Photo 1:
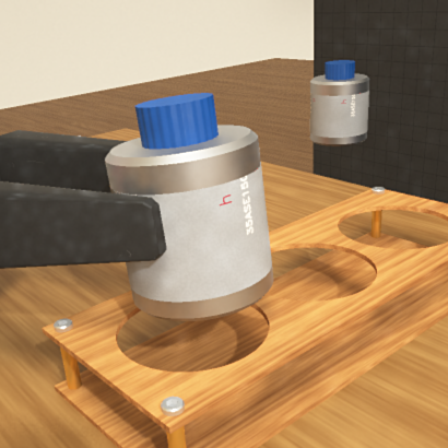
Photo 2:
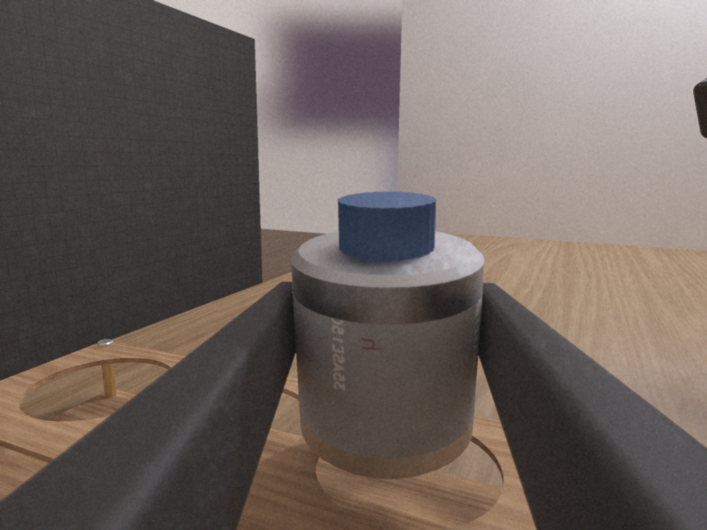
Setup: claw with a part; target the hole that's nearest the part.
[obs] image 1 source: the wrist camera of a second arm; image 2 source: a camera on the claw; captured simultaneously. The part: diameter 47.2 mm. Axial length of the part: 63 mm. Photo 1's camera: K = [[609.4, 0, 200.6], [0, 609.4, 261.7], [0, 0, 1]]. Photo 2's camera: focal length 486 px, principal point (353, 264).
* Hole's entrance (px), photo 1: (192, 327)
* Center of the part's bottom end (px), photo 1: (203, 291)
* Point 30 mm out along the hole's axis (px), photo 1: (184, 245)
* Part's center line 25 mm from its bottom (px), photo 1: (192, 220)
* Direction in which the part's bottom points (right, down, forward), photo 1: [0.14, 0.92, 0.36]
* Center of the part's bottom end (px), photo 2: (385, 423)
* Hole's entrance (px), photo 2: (407, 462)
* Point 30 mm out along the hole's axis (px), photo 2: (411, 362)
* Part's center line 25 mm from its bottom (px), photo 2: (386, 342)
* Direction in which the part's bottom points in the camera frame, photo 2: [0.02, 0.95, 0.30]
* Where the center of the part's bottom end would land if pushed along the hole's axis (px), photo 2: (384, 458)
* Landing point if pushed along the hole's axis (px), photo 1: (206, 319)
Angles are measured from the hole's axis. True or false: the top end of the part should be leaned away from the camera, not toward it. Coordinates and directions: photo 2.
True
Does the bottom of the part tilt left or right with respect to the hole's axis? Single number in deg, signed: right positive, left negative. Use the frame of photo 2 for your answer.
1
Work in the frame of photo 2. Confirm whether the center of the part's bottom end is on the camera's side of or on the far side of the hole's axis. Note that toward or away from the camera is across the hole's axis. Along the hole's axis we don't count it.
Far side
